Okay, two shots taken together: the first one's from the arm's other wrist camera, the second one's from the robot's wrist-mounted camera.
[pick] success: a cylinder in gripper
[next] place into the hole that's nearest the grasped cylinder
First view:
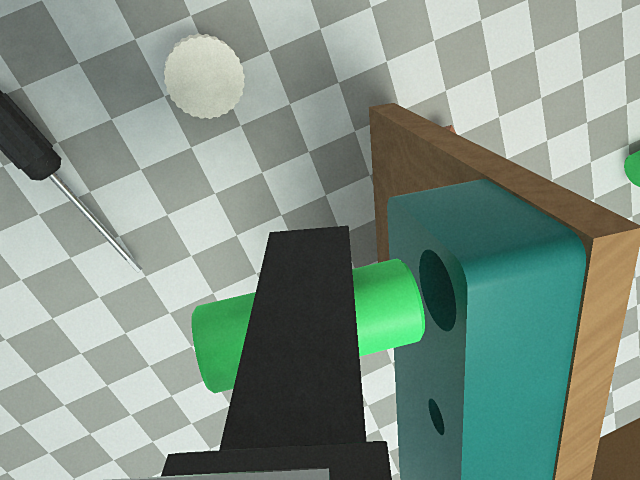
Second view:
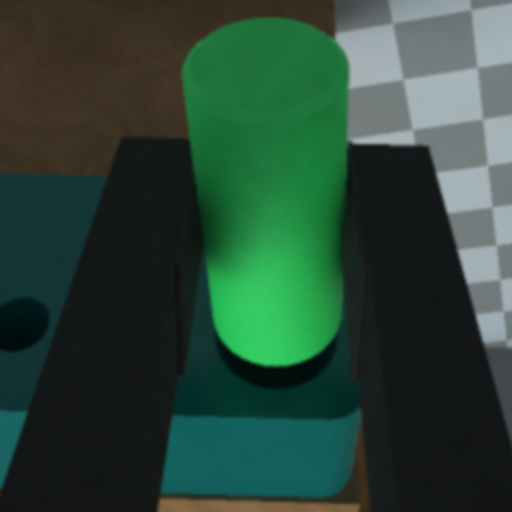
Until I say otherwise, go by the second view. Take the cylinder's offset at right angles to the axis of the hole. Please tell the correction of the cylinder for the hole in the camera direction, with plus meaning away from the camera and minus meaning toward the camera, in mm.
+1 mm

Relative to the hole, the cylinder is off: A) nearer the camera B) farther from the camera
A

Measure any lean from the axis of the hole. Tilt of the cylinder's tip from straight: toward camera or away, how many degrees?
Toward, 3°

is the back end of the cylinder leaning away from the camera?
yes

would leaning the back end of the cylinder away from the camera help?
no

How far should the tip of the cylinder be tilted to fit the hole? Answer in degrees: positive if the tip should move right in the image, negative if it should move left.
-3°

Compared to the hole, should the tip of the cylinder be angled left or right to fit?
Left.
